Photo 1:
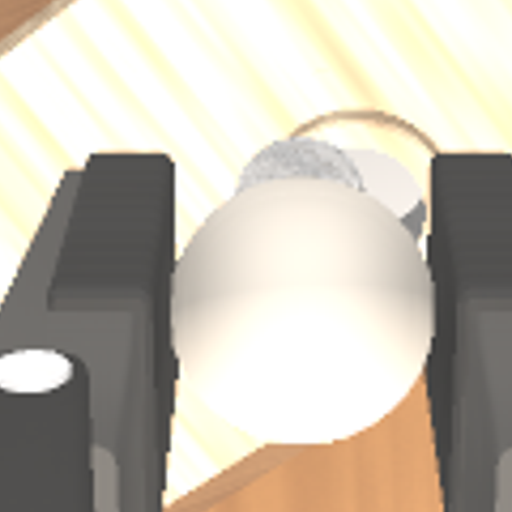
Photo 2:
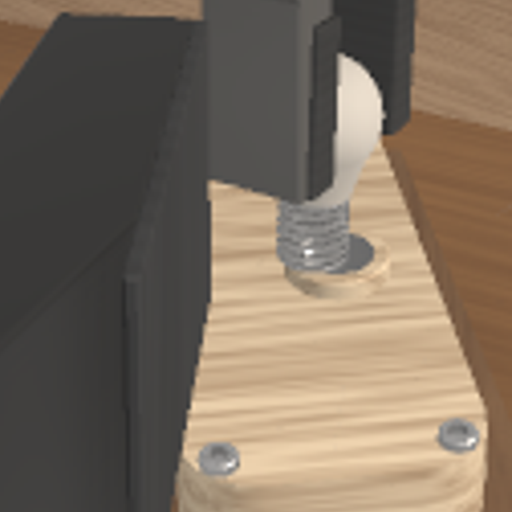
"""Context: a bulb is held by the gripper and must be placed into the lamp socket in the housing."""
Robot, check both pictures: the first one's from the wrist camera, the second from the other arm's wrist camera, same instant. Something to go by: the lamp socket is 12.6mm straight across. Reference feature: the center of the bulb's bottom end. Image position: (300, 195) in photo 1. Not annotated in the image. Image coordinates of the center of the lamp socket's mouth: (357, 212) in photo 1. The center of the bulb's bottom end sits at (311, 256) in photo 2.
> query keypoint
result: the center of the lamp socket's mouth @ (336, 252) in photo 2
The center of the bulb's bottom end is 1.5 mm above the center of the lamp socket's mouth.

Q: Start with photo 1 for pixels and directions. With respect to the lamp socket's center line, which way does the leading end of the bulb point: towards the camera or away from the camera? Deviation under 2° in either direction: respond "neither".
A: neither
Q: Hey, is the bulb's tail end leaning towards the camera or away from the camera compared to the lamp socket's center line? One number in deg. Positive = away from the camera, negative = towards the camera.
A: -1
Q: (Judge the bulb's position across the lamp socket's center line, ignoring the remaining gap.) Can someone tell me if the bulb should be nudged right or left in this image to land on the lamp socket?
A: It should be nudged right.
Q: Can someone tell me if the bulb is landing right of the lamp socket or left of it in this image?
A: It's landing left of it.
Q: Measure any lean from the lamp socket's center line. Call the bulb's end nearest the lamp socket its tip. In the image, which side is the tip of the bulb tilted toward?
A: Left
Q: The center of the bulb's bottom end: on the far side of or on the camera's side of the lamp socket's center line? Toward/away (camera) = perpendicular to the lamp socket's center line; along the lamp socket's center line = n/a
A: Camera's side
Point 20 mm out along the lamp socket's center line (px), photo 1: (341, 301)
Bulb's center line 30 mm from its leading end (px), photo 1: (302, 336)
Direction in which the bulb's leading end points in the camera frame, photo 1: [0.00, -0.40, 0.92]
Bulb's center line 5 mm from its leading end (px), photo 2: (313, 229)
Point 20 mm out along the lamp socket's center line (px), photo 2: (336, 147)
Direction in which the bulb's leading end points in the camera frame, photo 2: [-0.02, 0.94, 0.35]
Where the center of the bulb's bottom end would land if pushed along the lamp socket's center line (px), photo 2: (311, 264)
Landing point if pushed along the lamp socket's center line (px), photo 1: (301, 189)
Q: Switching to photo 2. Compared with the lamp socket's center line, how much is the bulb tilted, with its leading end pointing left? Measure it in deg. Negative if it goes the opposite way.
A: 2
